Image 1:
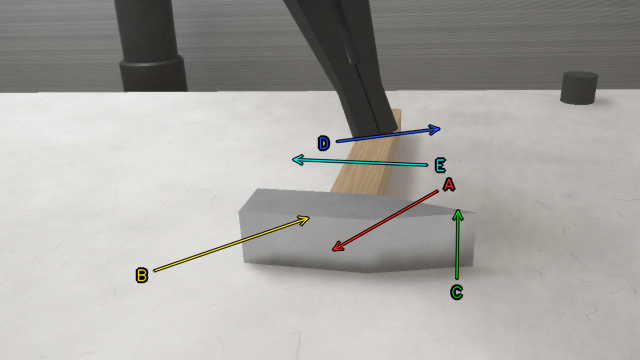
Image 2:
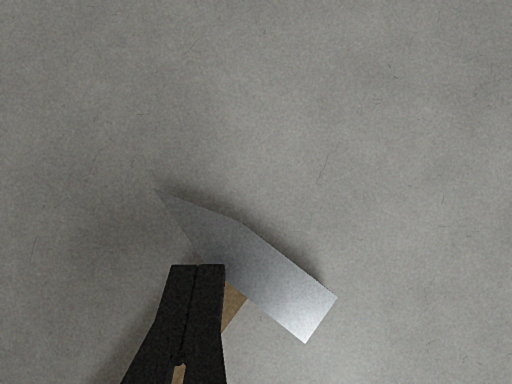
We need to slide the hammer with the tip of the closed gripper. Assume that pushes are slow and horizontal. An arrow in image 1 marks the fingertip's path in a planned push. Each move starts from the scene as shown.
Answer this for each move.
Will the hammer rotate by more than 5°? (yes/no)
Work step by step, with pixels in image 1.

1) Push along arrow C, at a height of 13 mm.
Center of mass: (340, 220)
Path: (456, 278) to (458, 211)
Looking along the push, its line passes 59 mm right of the center of mass.
Pushing on the right turns it counterclockwise.
Answer: yes

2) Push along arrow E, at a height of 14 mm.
Center of mass: (340, 220)
Path: (426, 165) to (293, 159)
Looking along the push, its line passes 86 mm right of the center of mass.
Pushing on the right turns it counterclockwise.
Answer: yes
